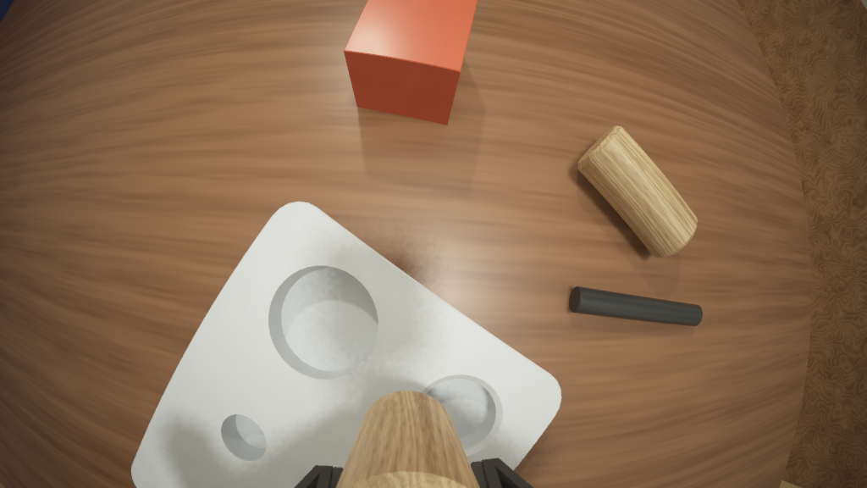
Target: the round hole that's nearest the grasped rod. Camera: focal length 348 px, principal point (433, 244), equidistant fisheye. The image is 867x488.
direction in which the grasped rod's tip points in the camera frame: [-0.07, 0.18, 0.98]
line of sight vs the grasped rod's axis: 20°
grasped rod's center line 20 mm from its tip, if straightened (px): (408, 459)
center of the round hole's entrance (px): (458, 417)
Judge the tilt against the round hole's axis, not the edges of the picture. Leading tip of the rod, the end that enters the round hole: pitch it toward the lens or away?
Toward the lens
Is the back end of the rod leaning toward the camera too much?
Yes
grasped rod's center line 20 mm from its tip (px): (407, 456)
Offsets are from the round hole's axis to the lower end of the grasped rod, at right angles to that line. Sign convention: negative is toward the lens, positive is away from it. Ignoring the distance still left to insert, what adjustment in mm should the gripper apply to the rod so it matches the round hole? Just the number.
4.2
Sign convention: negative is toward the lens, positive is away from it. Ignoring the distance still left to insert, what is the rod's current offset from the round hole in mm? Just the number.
-4.2
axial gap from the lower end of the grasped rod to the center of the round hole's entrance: 13.4 mm
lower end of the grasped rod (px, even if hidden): (407, 431)
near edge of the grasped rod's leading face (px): (399, 395)
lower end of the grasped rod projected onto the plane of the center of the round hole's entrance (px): (407, 417)
